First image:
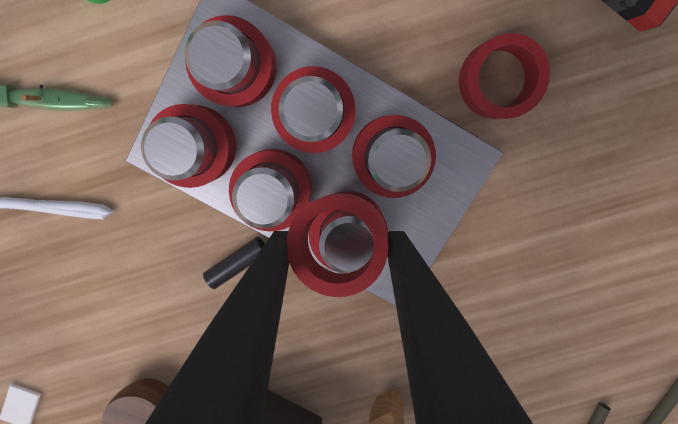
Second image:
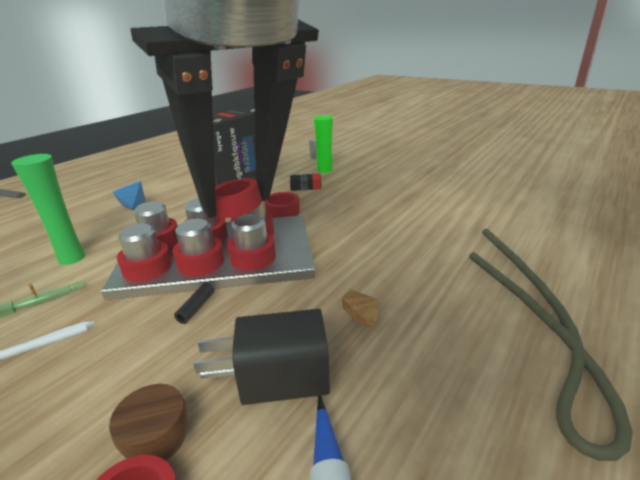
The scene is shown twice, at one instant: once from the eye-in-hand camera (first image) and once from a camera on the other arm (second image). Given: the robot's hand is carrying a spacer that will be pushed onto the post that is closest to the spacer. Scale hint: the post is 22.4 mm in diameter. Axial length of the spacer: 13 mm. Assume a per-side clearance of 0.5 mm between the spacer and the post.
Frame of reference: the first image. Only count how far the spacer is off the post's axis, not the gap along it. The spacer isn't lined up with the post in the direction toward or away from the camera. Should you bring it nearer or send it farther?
Farther
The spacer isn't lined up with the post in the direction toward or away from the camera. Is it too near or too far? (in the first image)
Too near
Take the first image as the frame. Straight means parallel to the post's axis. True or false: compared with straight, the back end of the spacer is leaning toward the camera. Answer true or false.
true
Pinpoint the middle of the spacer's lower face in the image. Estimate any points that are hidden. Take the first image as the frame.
(341, 239)
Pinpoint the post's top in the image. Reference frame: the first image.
(349, 247)
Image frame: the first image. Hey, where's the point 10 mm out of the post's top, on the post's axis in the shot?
(350, 255)
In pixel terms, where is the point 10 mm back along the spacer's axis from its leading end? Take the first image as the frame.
(337, 245)
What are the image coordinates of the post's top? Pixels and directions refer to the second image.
(247, 220)
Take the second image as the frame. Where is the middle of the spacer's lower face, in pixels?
(238, 206)
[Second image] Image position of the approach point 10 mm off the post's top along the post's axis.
(245, 206)
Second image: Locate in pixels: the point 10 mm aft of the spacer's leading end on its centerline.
(233, 193)
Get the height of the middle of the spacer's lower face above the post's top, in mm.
8.9
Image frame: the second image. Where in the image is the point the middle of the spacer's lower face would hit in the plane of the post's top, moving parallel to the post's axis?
(240, 218)
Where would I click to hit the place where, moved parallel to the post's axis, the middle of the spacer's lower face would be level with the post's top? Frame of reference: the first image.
(341, 233)
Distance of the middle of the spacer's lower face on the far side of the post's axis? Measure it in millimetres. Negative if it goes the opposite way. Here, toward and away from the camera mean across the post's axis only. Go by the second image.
3.5
